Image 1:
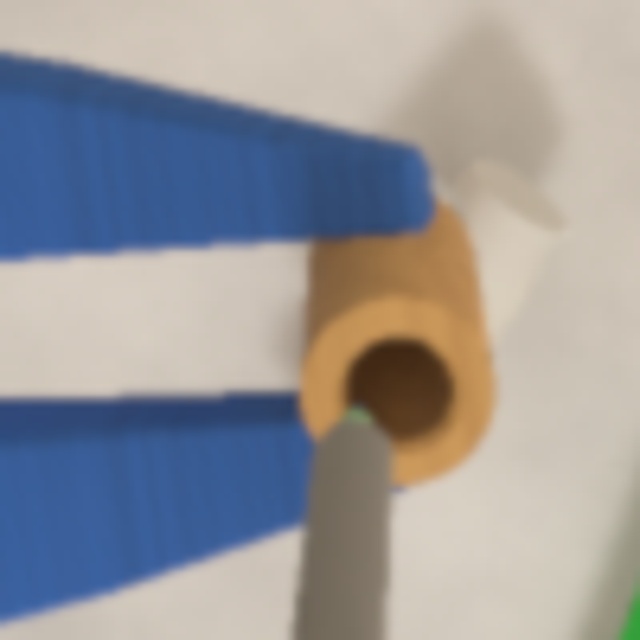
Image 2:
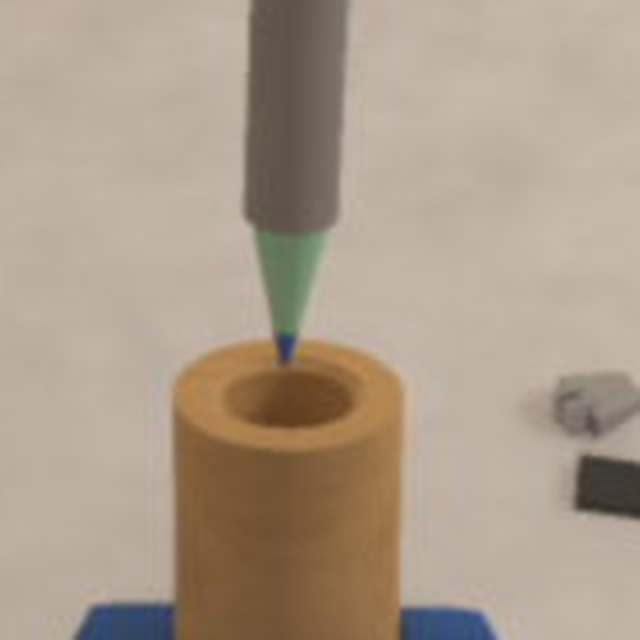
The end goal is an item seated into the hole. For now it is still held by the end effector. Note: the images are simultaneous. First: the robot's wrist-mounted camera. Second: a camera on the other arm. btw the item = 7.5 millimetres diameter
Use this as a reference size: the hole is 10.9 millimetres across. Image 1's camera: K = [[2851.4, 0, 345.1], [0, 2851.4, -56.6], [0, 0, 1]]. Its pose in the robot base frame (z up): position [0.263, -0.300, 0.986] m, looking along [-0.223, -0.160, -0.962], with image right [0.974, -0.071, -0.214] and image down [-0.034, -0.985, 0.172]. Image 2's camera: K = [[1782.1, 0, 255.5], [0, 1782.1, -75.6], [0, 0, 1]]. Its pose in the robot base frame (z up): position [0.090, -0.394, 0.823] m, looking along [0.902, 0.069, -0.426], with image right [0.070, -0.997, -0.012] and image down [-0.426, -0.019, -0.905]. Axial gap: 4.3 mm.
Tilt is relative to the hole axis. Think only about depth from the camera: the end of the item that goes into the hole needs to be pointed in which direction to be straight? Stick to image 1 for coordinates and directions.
Away from the camera
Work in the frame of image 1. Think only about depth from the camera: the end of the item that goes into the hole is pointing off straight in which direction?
Toward the camera
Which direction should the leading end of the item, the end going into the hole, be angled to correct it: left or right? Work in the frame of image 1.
left
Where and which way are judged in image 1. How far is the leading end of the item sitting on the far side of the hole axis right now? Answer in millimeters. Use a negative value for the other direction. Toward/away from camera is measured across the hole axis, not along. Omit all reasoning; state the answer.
0.1
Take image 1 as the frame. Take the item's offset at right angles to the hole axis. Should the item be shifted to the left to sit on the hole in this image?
No
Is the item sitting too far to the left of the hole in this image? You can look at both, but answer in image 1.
Yes
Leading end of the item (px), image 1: [357, 408]
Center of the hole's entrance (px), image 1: [398, 392]
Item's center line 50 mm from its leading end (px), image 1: [338, 635]
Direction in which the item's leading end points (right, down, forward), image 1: [0.03, -0.19, 0.98]
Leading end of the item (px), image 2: [284, 364]
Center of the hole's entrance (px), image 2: [288, 390]
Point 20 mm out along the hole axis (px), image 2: [289, 159]
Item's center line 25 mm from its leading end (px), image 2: [296, 66]
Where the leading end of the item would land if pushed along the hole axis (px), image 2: [283, 414]
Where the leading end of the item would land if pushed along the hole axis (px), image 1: [357, 394]
